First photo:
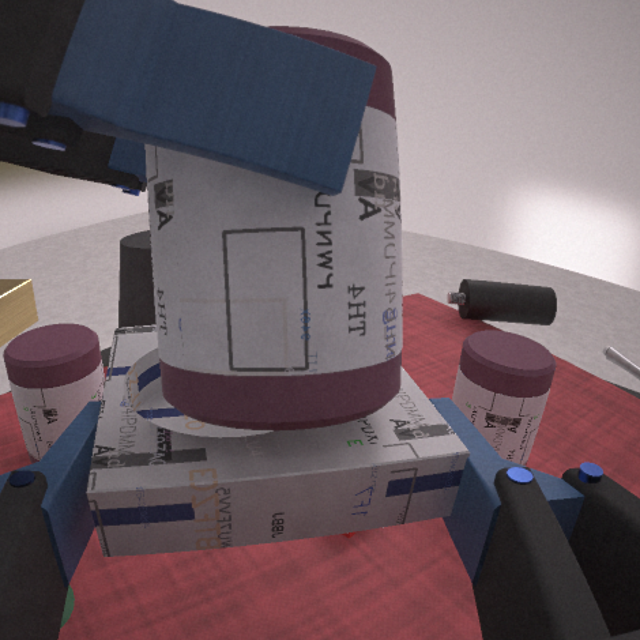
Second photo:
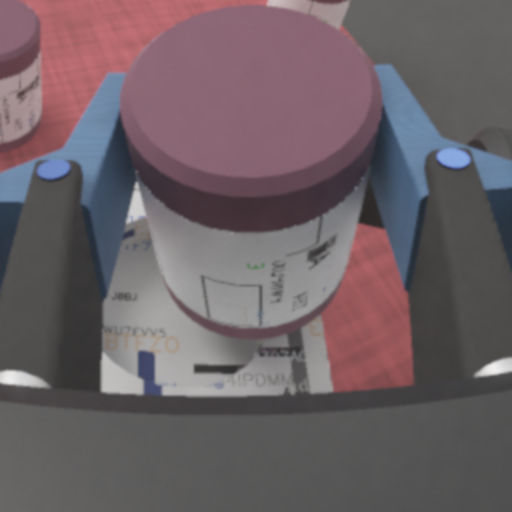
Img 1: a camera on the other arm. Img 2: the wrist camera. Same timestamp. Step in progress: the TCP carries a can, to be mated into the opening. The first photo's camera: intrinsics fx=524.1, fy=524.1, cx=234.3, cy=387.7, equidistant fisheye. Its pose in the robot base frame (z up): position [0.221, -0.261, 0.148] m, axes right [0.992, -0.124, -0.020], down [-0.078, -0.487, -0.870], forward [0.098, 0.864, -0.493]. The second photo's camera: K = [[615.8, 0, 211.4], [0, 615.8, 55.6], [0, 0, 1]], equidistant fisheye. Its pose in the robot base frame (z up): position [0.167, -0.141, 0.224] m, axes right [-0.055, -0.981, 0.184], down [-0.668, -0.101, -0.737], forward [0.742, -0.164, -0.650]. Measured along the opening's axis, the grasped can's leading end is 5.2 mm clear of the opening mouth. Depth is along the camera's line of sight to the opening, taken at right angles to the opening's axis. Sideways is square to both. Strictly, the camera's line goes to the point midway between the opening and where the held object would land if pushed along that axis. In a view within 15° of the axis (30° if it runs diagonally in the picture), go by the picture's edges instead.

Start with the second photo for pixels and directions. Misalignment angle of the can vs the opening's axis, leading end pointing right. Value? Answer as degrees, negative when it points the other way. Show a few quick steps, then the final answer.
Leading end at [253, 258]
50 mm back along its center line: [251, 118]
If it were straight, that would be at [323, 118]
The difference has a component of 66.0 px left
At about 5.68 px/mm, that's 66.0 / 5.68 = 11.6 mm
Its tail end leans asin(11.6 / 50) = 13° that way, so its leading end points right
So: 13
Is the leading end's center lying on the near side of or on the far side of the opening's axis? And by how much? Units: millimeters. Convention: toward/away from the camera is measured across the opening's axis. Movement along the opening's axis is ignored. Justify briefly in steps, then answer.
The second photo: leading end at [253, 258], opening at [178, 295]
The first photo: leading end at [281, 393], opening at [227, 375]
Let g be the gap along the axis, d the offset away from the second photo's camera, and s the offset to the right in the second photo
s ≈ 12.4 mm
In the second photo it looks 14.3 mm out along the axis: 0.46 g + 0.88 d - 0.08 s = 14.3
In the first photo it looks -3.4 mm out along the axis: 0.87 g - 0.16 d - 0.46 s = -3.4
Solving: g = 5.3 mm, d = 14.6 mm
So: Far side, 14.6 mm
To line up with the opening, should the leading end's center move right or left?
Left
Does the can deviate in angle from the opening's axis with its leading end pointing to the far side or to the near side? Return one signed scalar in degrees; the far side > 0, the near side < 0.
6
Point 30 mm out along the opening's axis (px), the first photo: [224, 239]
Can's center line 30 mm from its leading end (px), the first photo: [275, 228]
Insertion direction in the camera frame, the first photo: [0.02, 0.86, 0.51]
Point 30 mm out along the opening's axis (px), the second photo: [202, 228]
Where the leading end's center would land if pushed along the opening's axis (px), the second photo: [247, 268]
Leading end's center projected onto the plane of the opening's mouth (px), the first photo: [280, 416]
